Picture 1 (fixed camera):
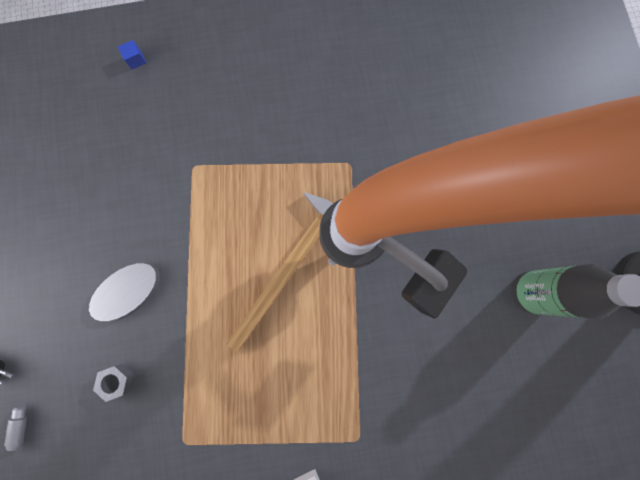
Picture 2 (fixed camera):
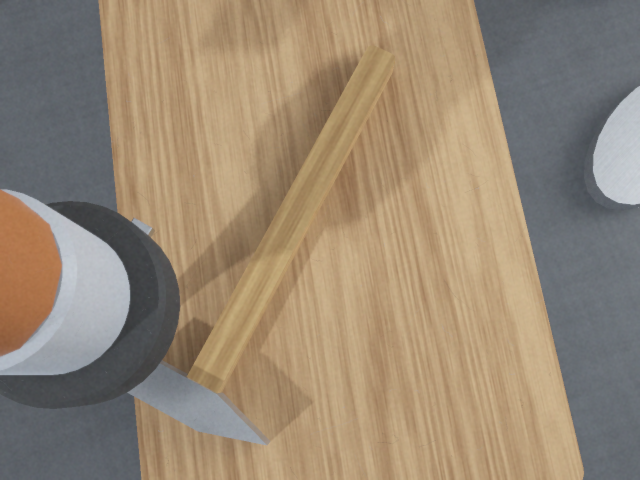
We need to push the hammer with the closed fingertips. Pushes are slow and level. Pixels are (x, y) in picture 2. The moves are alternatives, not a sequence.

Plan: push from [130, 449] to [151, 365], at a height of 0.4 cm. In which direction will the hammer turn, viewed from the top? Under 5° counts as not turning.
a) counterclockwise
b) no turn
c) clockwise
c

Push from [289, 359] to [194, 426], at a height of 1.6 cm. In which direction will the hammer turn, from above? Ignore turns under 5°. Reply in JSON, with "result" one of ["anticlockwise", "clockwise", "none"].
{"result": "clockwise"}

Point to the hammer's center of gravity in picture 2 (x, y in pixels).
[207, 369]
